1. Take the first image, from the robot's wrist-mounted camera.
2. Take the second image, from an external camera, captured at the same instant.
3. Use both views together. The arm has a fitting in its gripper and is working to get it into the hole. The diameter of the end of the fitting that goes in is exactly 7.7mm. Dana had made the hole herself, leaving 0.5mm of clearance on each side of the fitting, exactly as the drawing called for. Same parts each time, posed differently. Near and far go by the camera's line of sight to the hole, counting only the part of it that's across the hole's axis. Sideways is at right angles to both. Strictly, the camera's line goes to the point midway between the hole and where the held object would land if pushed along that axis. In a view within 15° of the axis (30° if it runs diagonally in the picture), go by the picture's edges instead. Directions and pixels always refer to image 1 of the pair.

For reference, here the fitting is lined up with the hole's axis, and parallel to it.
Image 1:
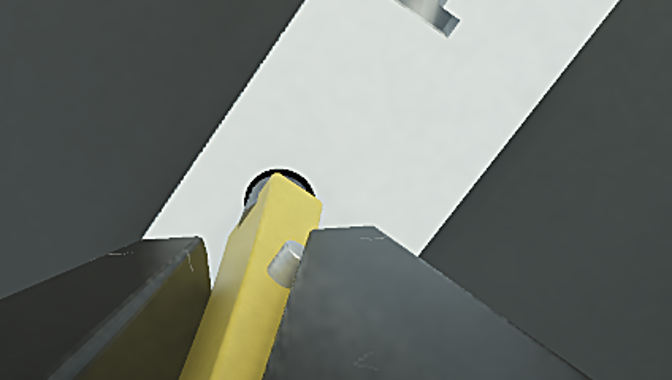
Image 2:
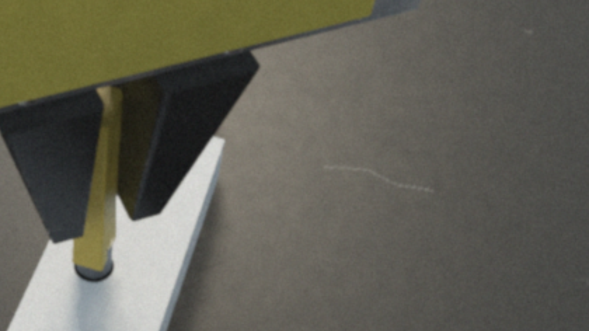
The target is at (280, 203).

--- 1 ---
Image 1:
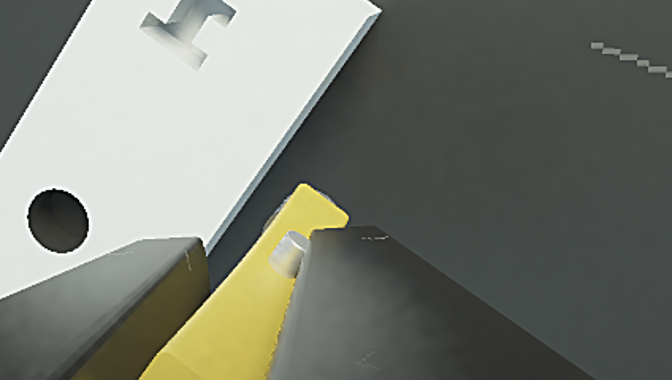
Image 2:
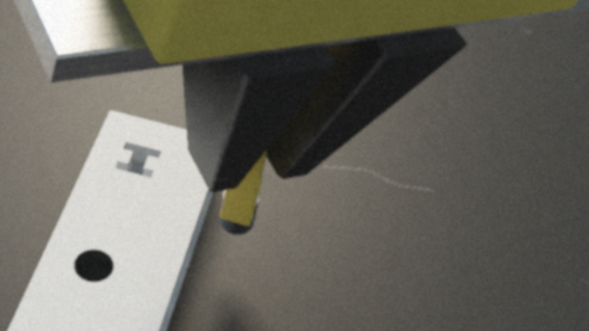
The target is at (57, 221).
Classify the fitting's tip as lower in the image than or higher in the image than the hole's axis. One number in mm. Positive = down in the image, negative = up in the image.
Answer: -2
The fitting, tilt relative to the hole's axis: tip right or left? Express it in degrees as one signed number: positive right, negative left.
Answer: -1
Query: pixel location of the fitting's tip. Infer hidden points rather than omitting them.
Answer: (310, 219)
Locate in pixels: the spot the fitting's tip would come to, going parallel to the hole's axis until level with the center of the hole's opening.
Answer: (310, 218)

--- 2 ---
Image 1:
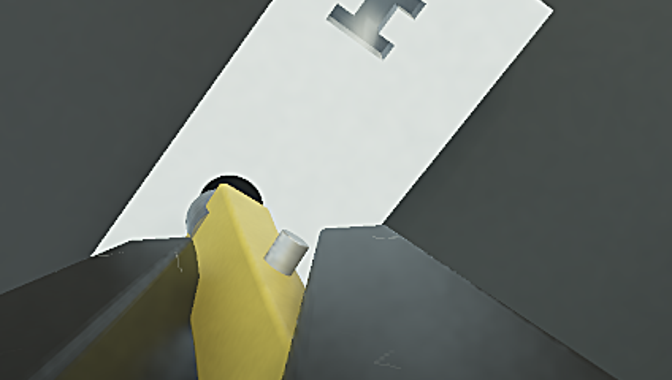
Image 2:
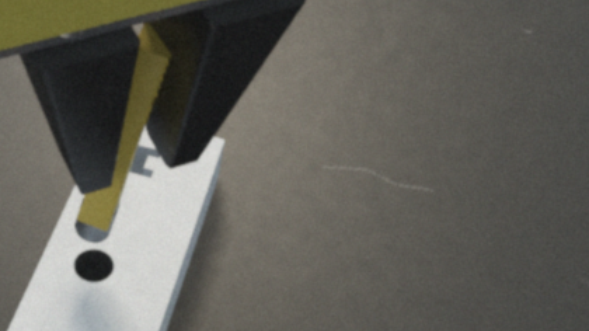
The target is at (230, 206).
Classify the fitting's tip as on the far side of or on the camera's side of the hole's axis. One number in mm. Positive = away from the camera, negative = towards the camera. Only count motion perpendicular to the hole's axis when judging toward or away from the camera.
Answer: -2
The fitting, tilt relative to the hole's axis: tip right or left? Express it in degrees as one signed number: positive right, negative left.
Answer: -12
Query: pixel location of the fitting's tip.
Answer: (217, 218)
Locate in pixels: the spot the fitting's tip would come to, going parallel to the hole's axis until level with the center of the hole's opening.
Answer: (229, 191)

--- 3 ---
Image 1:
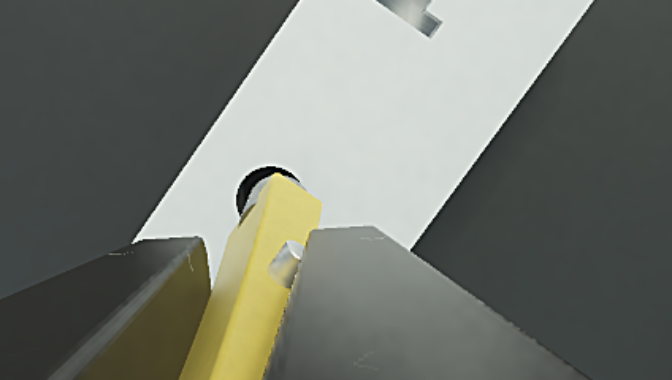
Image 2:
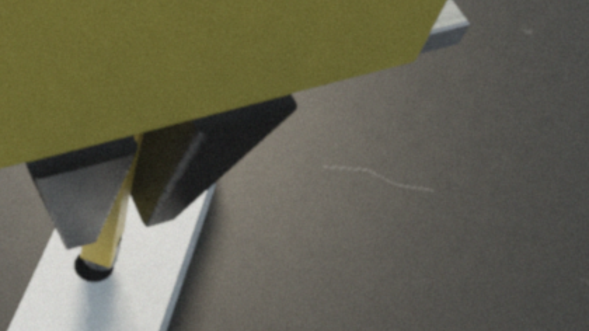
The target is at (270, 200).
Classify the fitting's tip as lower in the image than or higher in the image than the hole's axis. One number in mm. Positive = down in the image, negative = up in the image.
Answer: 0
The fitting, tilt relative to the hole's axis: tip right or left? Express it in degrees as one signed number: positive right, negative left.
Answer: -1
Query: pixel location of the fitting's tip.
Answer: (279, 203)
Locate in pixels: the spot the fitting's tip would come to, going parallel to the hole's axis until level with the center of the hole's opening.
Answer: (282, 199)

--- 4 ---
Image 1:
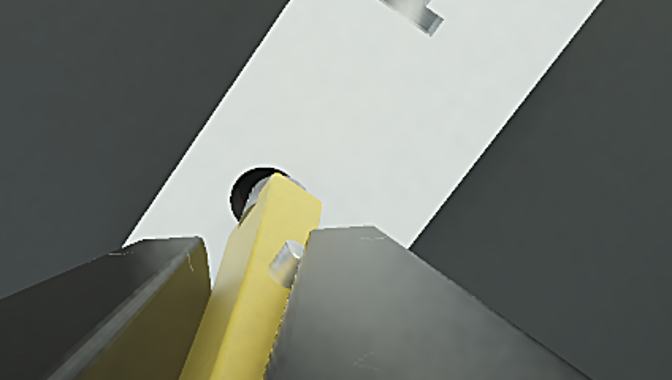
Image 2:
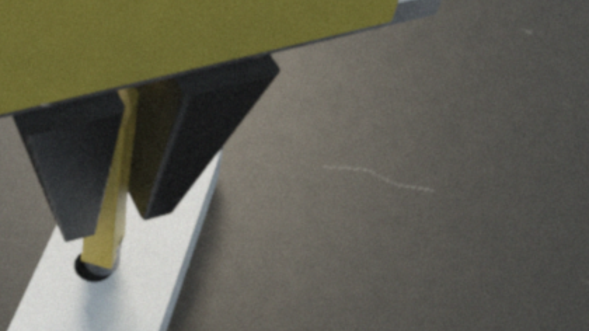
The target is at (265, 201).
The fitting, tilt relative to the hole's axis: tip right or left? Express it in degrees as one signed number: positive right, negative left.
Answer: -1
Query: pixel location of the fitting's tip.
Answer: (279, 203)
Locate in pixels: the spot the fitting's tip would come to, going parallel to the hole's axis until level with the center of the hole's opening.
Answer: (280, 201)

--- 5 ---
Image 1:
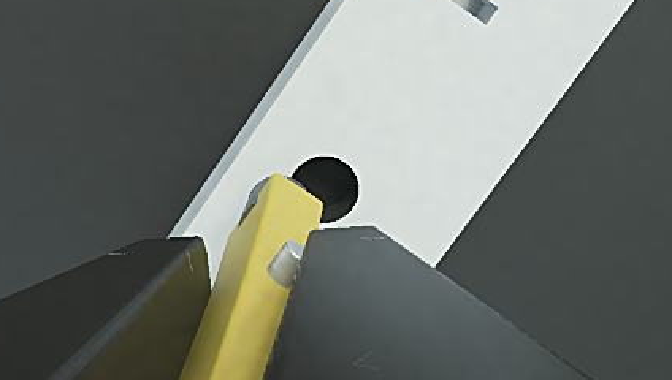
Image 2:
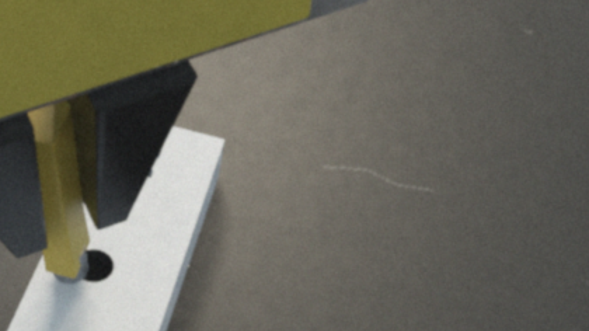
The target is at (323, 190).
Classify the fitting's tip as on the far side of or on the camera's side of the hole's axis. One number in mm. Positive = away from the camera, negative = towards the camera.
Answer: 0
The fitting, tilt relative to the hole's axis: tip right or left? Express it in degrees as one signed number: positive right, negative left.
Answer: 6
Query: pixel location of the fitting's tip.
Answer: (279, 203)
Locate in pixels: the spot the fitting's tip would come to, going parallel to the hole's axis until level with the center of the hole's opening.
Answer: (279, 199)
